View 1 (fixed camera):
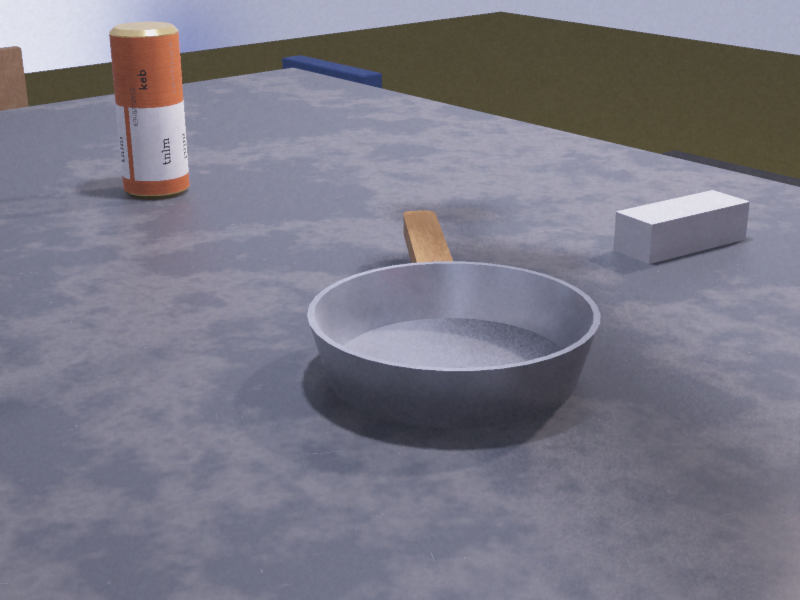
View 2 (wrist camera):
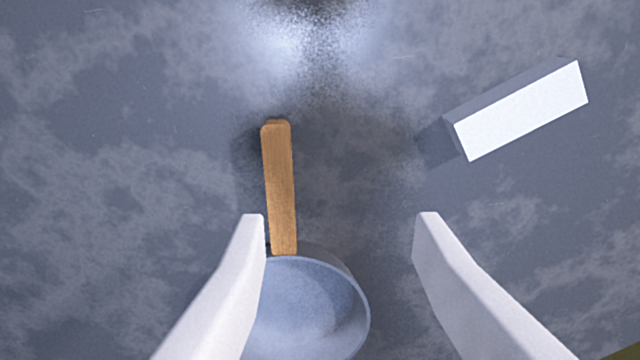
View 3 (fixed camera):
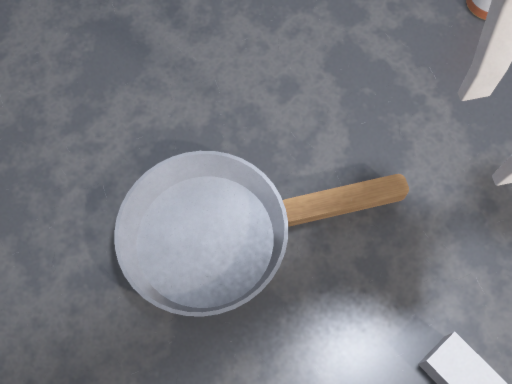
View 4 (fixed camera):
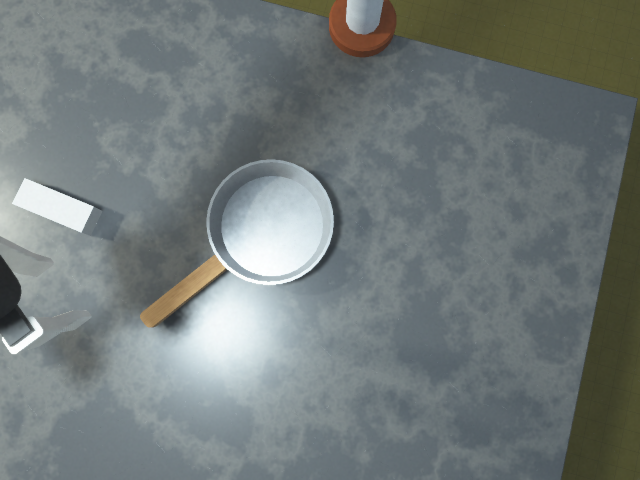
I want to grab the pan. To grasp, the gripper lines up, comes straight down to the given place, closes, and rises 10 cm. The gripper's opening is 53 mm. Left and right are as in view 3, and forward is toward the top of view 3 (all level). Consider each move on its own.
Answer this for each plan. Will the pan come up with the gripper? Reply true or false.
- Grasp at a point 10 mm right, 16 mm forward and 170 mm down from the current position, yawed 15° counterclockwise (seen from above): false
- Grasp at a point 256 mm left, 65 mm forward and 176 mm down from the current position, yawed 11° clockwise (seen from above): false
